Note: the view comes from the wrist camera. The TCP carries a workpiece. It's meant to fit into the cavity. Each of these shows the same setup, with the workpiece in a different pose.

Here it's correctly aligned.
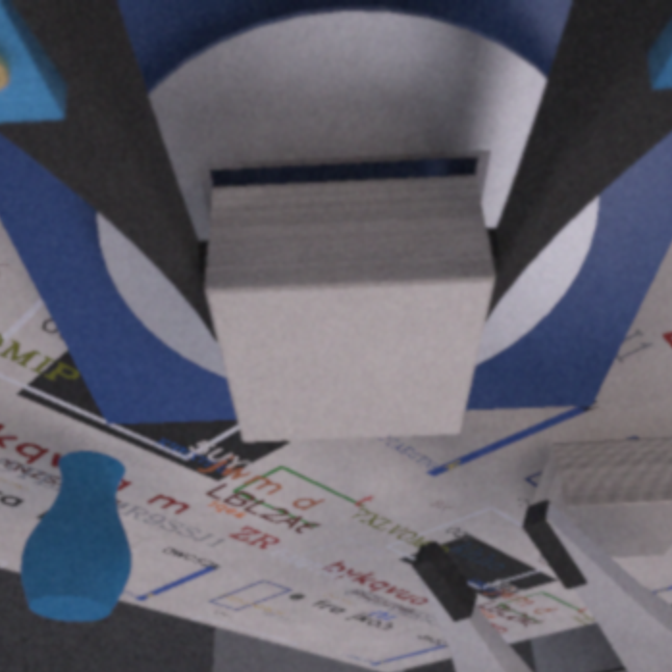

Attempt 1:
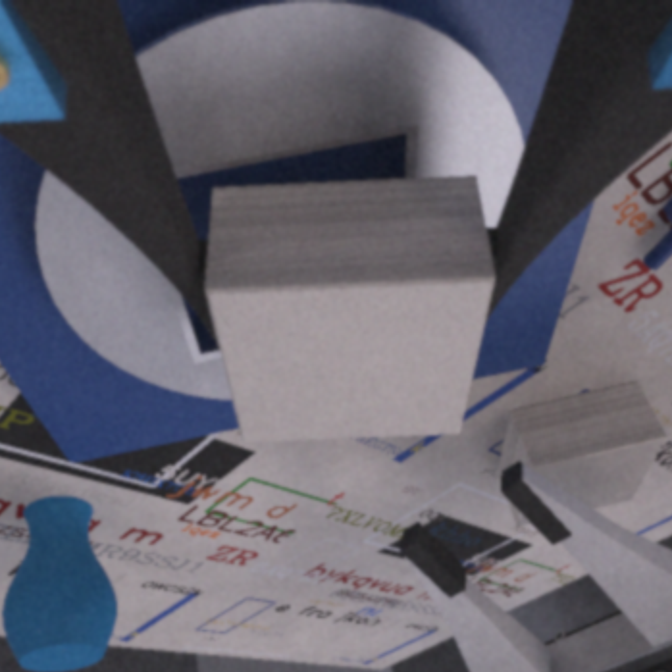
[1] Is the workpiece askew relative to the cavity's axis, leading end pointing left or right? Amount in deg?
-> 10° right
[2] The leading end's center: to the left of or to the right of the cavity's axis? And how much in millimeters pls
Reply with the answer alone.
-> 11 mm right
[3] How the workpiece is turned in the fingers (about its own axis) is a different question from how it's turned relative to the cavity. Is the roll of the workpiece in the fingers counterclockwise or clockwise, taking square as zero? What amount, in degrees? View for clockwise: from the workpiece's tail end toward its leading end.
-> 0°
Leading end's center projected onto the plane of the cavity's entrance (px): [339, 253]

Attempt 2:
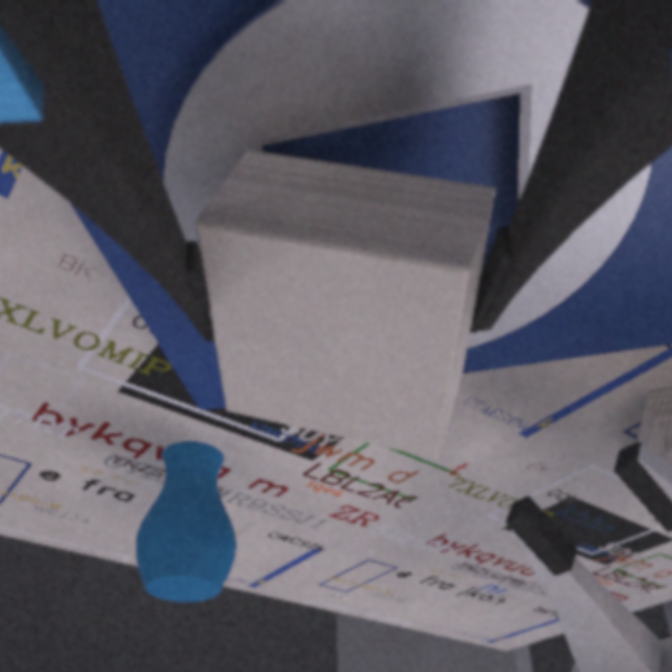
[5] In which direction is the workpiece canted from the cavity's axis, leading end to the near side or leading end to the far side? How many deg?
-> 11° to the far side
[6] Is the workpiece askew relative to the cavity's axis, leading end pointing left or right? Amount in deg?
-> 18° right
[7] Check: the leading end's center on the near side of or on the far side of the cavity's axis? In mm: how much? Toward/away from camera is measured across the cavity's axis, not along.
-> 1 mm to the far side
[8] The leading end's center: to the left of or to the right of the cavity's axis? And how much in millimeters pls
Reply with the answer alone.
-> 10 mm left
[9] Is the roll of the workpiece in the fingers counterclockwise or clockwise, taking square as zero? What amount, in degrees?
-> 2° clockwise
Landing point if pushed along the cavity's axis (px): [361, 231]

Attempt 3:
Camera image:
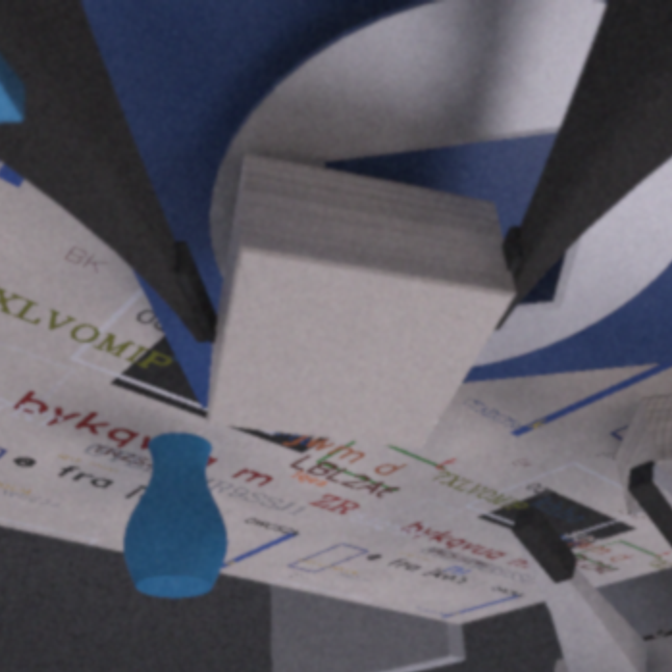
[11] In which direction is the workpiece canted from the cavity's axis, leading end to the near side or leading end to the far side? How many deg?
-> 8° to the far side
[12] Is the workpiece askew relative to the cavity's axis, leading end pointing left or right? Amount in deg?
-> 0°
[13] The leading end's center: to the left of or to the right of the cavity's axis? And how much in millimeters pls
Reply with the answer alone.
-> 26 mm left
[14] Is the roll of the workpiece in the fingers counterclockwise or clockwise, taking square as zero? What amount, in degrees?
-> 16° clockwise
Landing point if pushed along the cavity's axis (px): [339, 258]

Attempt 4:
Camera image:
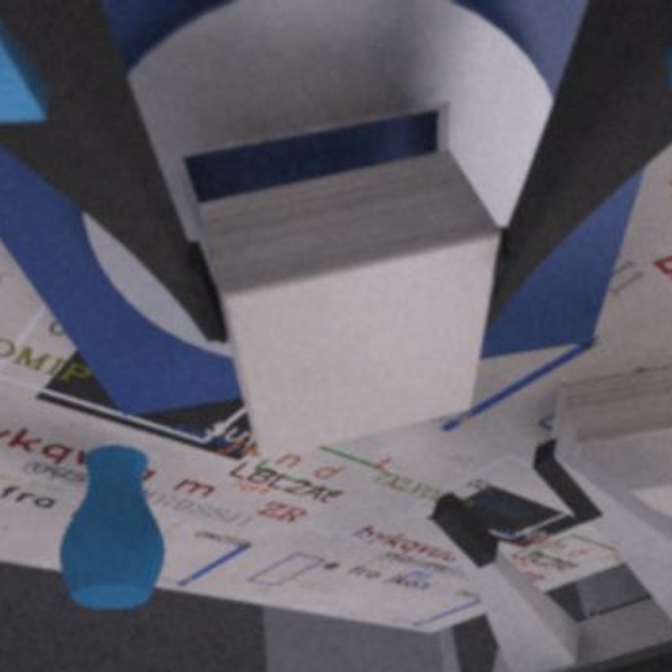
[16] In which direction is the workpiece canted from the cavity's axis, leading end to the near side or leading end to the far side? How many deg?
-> 5° to the far side
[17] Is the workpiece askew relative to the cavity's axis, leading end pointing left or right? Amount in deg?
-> 10° left
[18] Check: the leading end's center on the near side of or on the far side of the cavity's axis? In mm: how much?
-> 0 mm
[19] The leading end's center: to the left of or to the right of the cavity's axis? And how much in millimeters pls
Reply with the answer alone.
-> 0 mm
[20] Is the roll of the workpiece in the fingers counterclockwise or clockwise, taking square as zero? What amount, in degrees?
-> 1° counterclockwise
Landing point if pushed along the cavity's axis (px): [325, 232]

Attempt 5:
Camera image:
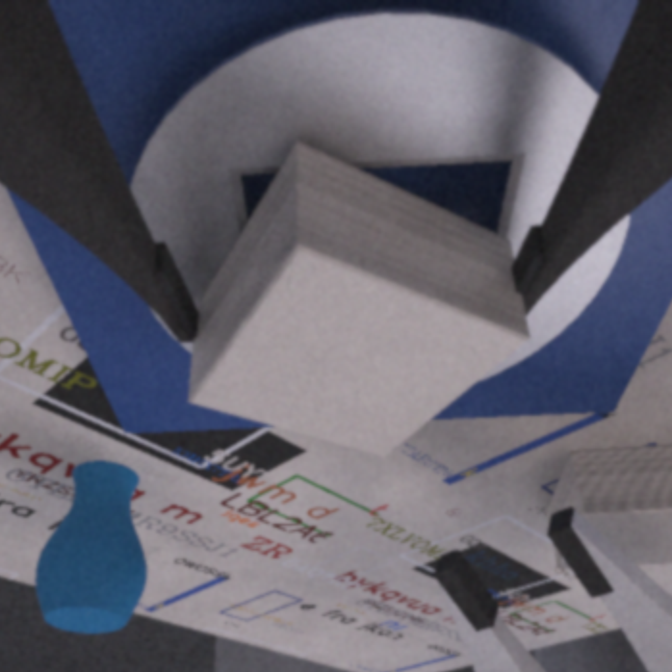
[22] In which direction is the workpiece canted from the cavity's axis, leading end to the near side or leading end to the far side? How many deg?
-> 1° to the near side
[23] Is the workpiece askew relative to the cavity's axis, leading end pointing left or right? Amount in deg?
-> 0°
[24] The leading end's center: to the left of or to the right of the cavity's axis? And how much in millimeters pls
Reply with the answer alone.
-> 6 mm left
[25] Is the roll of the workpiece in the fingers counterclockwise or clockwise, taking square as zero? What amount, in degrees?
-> 31° clockwise
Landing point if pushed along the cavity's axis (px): [345, 272]

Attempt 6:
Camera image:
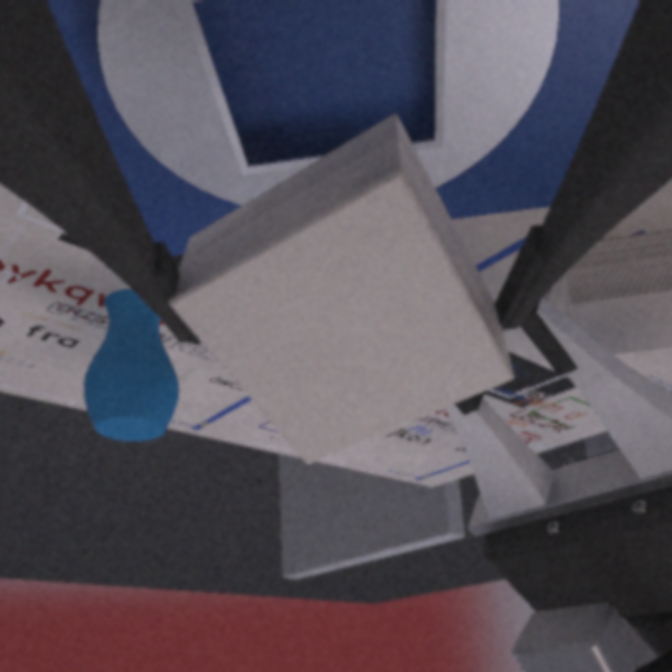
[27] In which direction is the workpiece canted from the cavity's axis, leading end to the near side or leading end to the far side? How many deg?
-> 28° to the far side
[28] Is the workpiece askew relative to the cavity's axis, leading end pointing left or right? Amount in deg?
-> 3° right
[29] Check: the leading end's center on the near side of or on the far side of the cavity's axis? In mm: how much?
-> 3 mm to the far side
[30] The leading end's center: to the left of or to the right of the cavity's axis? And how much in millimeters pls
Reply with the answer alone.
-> 2 mm right
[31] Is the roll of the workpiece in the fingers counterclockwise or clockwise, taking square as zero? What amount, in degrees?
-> 29° counterclockwise
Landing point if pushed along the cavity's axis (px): [335, 92]

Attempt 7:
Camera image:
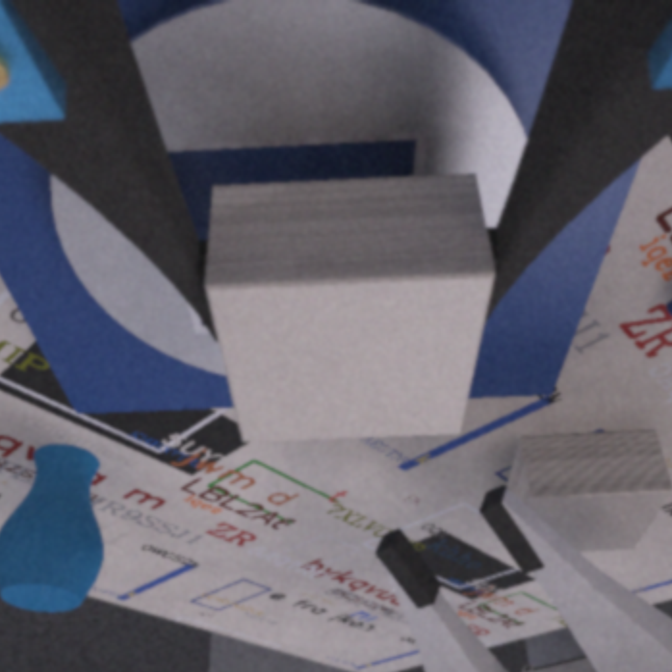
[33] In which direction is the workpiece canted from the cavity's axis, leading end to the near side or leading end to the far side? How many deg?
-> 0°
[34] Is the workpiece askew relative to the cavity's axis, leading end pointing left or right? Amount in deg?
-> 0°
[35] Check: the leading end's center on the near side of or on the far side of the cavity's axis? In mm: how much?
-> 1 mm to the near side
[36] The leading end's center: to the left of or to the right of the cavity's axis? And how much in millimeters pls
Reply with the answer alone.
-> 11 mm right
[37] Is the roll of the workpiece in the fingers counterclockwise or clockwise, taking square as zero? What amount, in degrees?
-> 0°
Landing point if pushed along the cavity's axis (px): [343, 242]
